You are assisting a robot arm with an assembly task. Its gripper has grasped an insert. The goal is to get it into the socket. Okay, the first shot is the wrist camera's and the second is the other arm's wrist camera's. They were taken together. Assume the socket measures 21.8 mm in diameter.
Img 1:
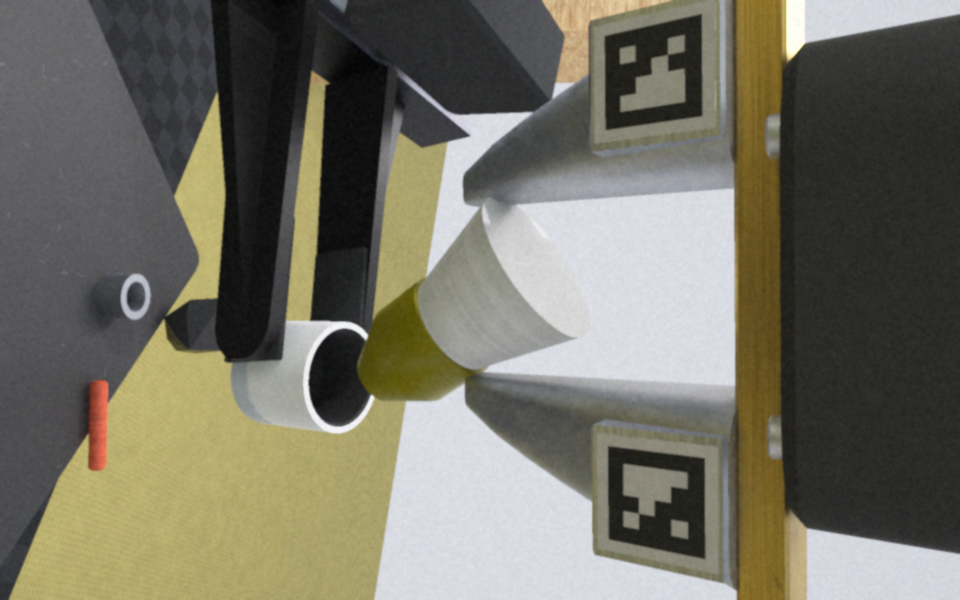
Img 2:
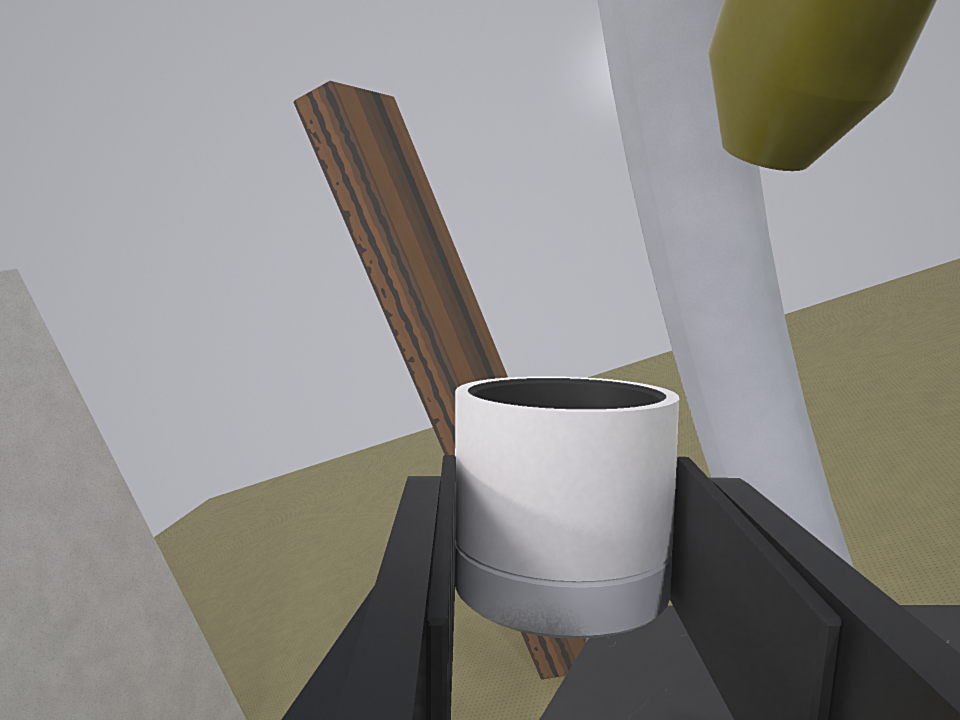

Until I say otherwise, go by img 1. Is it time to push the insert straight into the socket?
No. Swing the insert's tail end 31.0° toward the bottom of the picture and 5.5° away from the viewer, pivoting on its tip. Shift the insert 22.3 mm away from the viewer. Then push it straight in.
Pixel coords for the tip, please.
(377,377)
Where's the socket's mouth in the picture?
(343,377)
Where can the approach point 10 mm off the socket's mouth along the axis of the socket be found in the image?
(377,379)
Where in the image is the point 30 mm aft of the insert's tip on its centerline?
(500,291)
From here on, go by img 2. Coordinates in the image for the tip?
(765,153)
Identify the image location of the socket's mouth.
(565,391)
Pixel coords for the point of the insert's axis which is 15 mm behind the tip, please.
(820,10)
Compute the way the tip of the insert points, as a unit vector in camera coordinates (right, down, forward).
[-0.13, 0.79, 0.60]
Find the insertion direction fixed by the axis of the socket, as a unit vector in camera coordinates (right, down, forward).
[-0.01, 0.99, 0.11]
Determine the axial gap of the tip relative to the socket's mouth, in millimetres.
27.6 mm
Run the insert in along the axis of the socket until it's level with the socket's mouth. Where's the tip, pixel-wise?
(751,392)
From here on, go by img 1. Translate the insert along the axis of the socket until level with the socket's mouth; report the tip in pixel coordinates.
(271,369)
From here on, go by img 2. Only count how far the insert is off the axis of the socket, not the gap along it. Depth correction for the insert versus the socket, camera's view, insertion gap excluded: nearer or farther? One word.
nearer
